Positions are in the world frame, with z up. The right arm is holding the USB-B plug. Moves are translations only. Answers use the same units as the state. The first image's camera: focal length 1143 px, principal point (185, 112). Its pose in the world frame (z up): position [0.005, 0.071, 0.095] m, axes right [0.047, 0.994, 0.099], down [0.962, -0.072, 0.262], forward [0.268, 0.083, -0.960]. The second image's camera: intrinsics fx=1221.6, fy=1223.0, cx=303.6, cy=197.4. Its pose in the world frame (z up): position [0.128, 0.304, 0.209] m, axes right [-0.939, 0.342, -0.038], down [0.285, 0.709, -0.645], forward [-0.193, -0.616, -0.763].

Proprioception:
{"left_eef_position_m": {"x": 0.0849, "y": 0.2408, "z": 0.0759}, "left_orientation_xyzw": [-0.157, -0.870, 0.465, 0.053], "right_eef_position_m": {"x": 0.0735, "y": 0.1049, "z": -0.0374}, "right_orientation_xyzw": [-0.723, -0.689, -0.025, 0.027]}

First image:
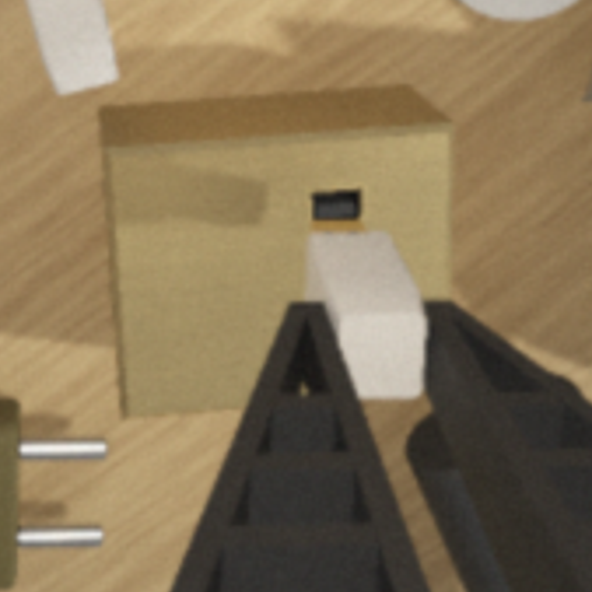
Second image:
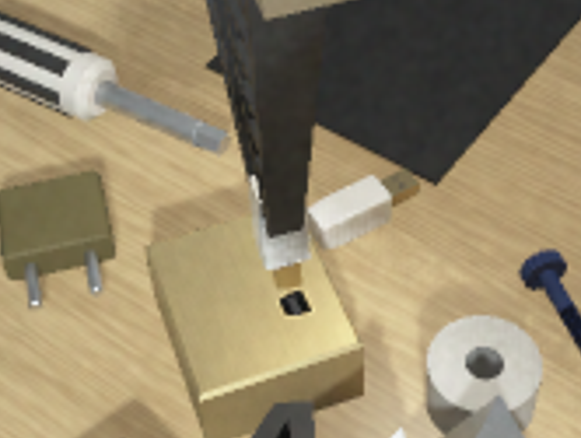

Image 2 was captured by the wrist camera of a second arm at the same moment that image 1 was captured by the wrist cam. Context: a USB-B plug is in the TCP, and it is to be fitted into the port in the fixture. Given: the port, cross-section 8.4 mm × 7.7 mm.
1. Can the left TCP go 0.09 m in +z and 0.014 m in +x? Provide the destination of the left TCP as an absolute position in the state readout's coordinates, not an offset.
{"x": 0.0989, "y": 0.2408, "z": 0.1659}
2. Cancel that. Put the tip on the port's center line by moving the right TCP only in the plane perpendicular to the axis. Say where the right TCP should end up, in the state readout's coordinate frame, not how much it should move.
{"x": 0.0724, "y": 0.1074, "z": -0.0374}
